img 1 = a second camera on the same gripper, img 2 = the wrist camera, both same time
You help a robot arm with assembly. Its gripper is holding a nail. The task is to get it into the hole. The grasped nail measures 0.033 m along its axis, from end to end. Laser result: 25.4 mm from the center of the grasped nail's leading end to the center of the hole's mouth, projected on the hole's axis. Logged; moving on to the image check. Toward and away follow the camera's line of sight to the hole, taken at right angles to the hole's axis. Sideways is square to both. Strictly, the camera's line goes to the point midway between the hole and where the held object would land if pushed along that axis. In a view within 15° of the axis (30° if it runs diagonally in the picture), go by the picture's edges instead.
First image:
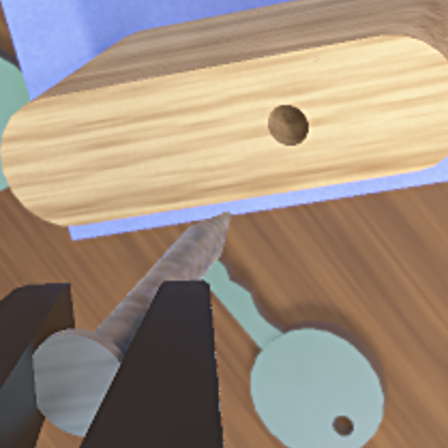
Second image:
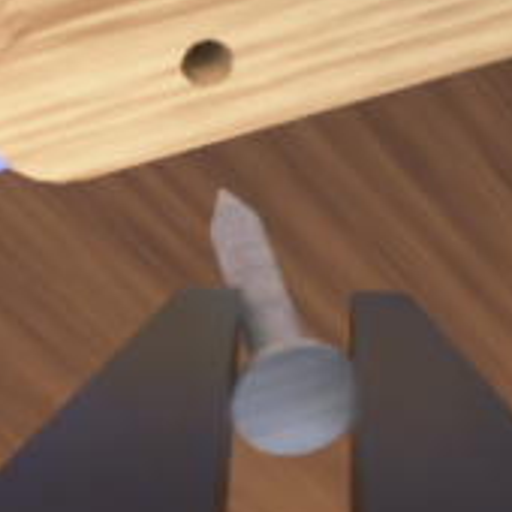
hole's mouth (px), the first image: (288, 125)
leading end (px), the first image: (228, 214)
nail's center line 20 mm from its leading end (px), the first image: (146, 308)
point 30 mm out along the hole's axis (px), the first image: (186, 230)
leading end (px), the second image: (222, 191)
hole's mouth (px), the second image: (207, 63)
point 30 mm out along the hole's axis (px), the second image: (262, 215)
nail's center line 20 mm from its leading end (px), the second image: (263, 309)
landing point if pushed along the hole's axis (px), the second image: (180, 65)
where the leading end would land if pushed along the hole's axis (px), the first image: (309, 126)
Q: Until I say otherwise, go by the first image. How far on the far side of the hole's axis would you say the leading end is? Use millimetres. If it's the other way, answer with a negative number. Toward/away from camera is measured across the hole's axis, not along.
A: -2
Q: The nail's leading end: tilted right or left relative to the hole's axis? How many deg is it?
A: 1° left
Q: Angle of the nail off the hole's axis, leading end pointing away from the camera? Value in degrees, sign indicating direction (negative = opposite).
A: -1
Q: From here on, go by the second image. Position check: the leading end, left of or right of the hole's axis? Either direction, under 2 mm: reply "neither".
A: left
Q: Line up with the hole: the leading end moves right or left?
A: right
